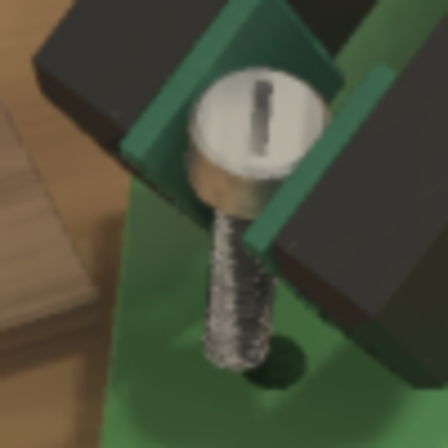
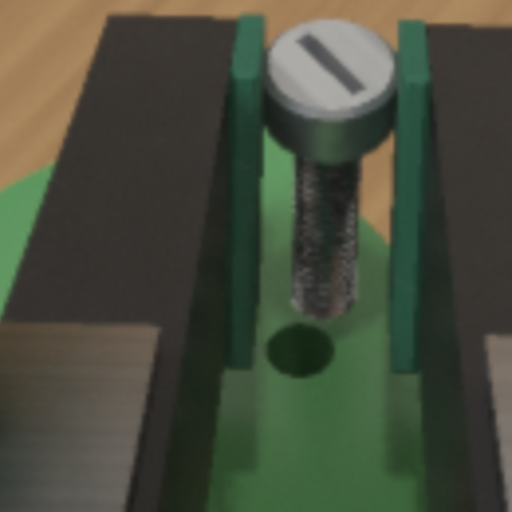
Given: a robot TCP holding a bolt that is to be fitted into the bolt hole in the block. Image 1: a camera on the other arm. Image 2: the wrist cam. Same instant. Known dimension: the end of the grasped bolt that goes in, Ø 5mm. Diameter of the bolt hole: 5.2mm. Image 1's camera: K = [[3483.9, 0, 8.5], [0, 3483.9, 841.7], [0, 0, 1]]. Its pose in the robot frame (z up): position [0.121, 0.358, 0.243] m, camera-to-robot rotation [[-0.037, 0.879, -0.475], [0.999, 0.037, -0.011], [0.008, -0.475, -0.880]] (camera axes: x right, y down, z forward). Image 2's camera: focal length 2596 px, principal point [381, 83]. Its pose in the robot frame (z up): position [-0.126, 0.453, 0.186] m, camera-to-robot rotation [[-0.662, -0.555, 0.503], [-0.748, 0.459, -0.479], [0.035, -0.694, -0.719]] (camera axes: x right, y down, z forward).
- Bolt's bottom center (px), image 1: [235, 344]
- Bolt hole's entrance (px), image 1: [272, 361]
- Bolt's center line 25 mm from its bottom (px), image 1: [260, 120]
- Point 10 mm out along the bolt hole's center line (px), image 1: [283, 279]
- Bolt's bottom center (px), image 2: [323, 296]
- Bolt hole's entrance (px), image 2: [300, 350]
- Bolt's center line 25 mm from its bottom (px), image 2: [330, 66]
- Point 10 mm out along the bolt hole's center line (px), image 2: [301, 265]
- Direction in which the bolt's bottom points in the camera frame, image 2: [-0.04, 0.69, 0.72]
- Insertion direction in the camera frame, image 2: [-0.04, 0.69, 0.72]
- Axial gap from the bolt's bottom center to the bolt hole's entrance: 3.2 mm
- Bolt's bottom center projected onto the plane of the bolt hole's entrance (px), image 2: [322, 323]
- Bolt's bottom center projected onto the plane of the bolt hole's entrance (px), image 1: [232, 370]
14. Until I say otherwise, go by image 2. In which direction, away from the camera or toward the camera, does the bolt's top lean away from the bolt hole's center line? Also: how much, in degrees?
0°
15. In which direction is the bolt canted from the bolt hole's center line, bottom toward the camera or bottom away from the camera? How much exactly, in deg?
0°
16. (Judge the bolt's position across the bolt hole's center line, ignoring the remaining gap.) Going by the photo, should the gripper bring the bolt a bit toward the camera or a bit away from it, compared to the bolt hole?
A bit toward the camera, 2.7 mm.
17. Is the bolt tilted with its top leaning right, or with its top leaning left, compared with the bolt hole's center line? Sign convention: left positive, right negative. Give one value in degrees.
0
